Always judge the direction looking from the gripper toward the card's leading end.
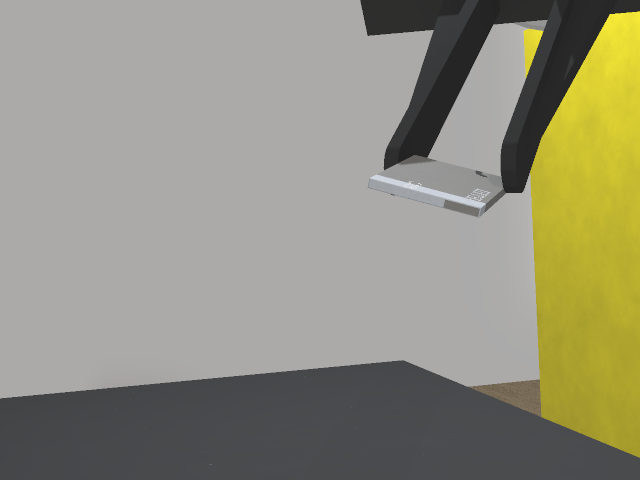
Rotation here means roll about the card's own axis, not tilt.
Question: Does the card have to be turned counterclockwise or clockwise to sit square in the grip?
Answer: clockwise
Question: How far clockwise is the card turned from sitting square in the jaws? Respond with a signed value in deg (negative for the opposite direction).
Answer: -16
